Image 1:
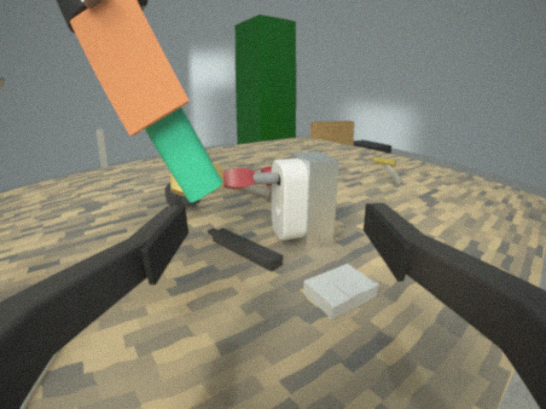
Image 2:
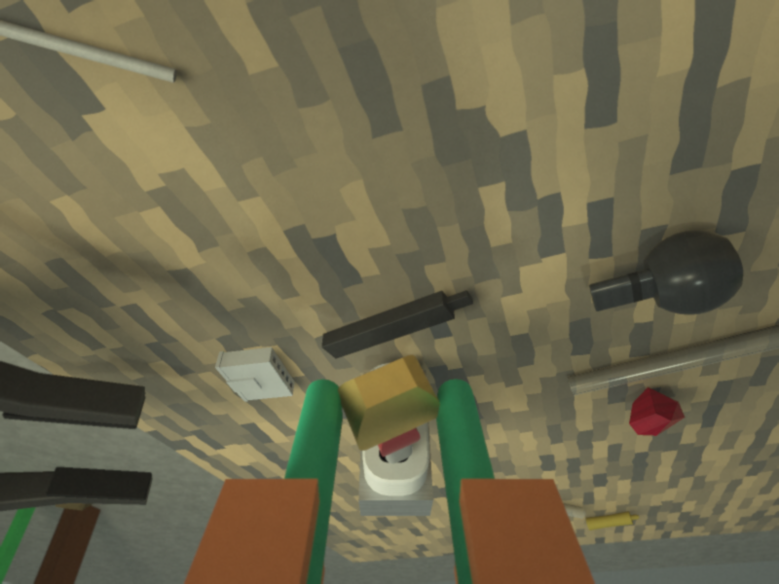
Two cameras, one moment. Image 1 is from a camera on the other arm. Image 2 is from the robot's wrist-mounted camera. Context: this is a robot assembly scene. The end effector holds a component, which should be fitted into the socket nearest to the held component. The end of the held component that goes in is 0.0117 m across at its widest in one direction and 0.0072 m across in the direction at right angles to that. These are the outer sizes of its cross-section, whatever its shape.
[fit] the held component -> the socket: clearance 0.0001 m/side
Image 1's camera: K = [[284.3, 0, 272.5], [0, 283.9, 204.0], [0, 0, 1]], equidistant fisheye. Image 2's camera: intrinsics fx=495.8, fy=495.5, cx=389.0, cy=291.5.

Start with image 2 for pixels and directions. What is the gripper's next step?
Tilt the component's back end 4° to the right and 6° away from the viewer, pivoting on its tip. Twist it 23° clockwise, as seen from its back end. Move the component 2.0 mm to the left. Then slide it straight in.
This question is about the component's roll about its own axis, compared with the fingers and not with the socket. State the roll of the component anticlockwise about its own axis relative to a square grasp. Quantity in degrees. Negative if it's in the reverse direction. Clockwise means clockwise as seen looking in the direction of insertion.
+23
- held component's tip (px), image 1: [275, 178]
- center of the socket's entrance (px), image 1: [277, 179]
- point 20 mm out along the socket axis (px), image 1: [249, 182]
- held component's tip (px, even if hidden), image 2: [398, 452]
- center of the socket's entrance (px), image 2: [394, 452]
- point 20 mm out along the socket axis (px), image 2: [394, 432]
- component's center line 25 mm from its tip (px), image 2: [394, 432]
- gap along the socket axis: 0.8 mm
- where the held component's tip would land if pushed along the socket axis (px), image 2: [398, 453]
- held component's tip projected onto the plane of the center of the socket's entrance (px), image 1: [276, 177]
